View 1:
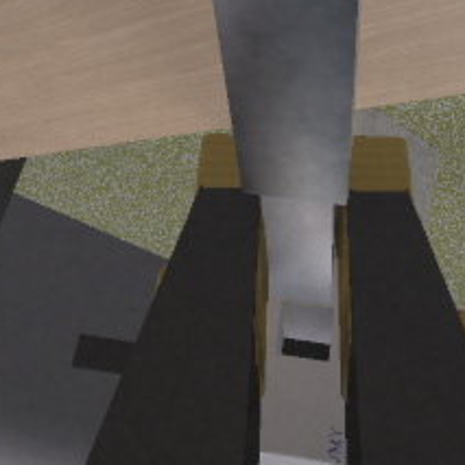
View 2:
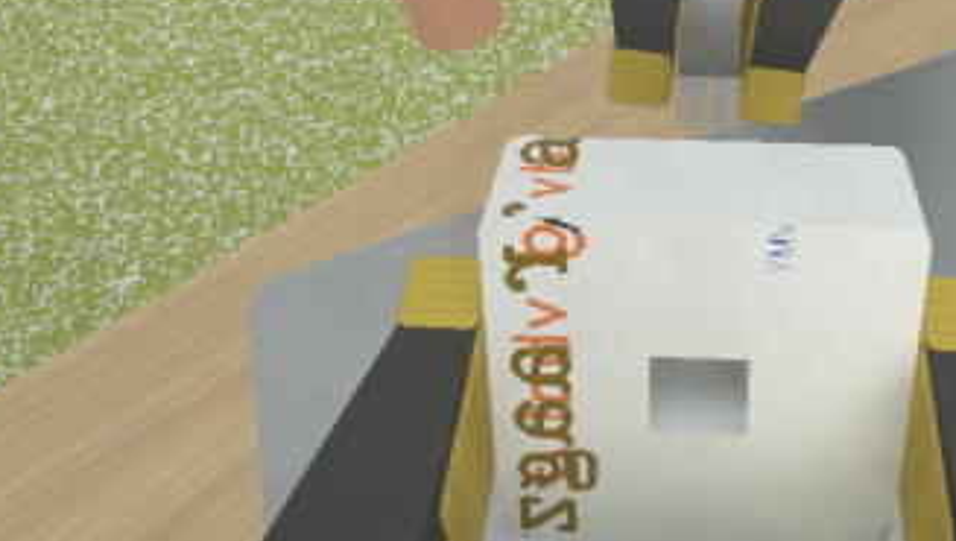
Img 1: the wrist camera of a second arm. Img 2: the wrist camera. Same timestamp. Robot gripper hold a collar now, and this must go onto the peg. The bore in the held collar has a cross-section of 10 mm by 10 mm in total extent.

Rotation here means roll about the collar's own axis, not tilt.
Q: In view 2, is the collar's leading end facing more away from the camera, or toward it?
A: away
